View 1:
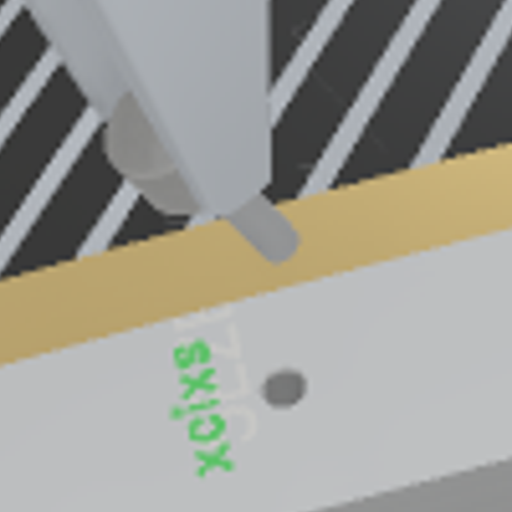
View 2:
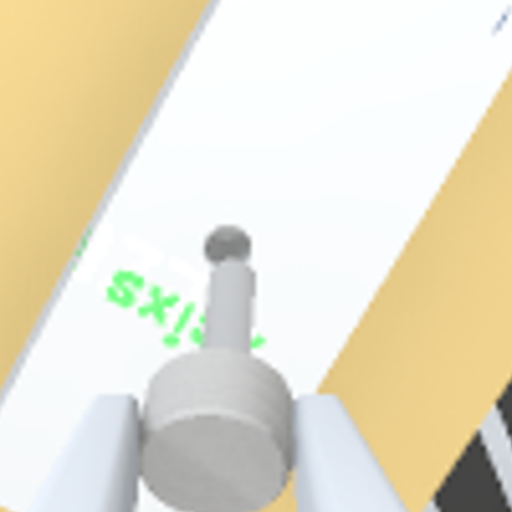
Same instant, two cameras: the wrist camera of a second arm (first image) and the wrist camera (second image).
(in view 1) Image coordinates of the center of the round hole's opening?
x=283, y=387
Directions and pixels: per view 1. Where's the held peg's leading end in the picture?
x=282, y=246
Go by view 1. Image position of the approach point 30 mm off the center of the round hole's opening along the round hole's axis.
x=237, y=245
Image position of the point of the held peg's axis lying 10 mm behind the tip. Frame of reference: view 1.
x=244, y=206
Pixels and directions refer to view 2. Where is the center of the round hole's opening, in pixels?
x=228, y=249
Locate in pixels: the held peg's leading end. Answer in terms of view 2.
x=233, y=275
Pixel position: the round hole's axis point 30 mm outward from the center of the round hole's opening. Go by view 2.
x=231, y=339
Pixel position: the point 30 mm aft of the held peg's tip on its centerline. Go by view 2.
x=212, y=467
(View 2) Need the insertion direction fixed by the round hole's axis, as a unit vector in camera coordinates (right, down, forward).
[-0.01, -0.34, 0.94]
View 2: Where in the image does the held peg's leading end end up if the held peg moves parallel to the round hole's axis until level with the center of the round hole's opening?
x=230, y=207
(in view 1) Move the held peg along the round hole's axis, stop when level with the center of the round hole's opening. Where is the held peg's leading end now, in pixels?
x=316, y=363
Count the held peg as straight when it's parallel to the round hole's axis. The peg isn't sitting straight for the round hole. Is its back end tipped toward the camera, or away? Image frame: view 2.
Away
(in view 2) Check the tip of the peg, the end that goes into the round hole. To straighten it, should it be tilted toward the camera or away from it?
Away from it
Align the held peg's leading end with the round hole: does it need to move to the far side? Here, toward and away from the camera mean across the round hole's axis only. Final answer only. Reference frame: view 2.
Yes
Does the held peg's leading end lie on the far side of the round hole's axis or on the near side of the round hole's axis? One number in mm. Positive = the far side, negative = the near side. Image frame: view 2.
-5.5
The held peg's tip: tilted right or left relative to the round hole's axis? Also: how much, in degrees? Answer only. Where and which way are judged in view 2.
Right, 5.0°
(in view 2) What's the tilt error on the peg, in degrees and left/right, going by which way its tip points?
5.0° right
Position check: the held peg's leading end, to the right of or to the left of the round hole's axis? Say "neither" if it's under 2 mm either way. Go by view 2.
neither
